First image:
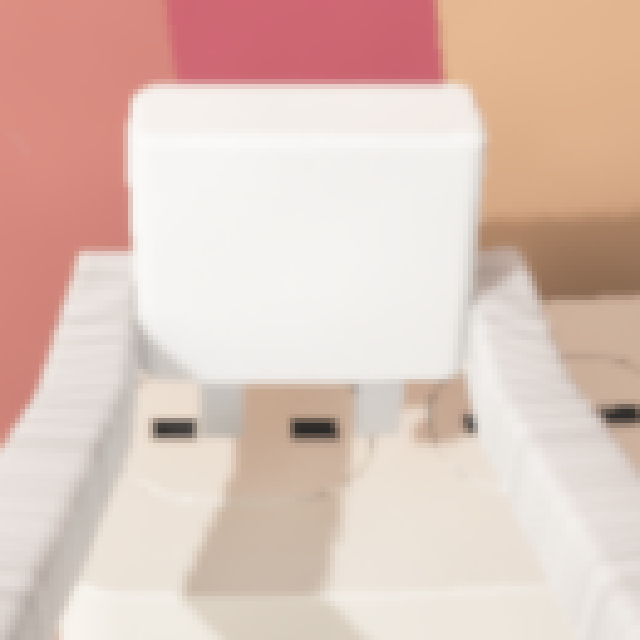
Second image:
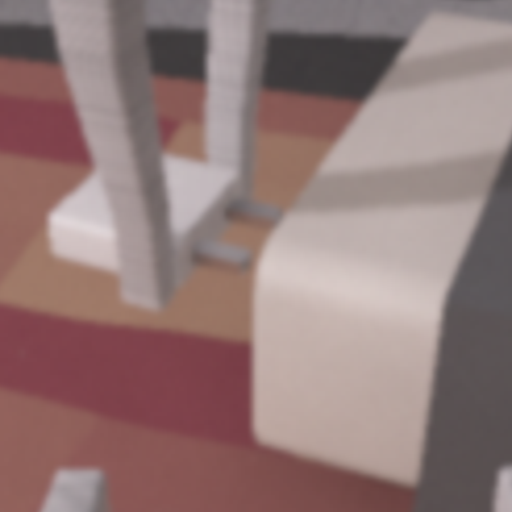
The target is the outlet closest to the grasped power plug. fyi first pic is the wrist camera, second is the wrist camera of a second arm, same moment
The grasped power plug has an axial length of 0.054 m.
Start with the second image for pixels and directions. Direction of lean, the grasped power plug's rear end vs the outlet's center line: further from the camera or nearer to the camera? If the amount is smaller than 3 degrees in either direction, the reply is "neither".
neither

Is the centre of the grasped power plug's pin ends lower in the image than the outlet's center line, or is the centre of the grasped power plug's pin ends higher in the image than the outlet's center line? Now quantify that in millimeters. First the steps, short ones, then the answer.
Leading end at (264, 241), outlet at (295, 306)
Gap along the axis ≈ 11.9 mm
Pushed straight in, it lands at (306, 251)
Its miss has a component of 56.9 px toward the top of the picture
Scale that way ≈ 3.8 px/mm
Offset = 56.9 / 3.8 = 15.0 mm
So: 15.0 mm higher
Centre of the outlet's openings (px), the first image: (244, 429)
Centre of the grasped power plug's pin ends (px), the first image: (299, 431)
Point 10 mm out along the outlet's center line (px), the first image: (244, 382)
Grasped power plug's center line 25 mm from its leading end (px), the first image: (303, 297)
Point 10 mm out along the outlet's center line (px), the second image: (260, 297)
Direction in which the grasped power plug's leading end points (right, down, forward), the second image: [0.92, 0.20, -0.33]
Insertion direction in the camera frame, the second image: [0.92, 0.20, -0.33]
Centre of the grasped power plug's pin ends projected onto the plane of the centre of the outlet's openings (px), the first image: (297, 487)
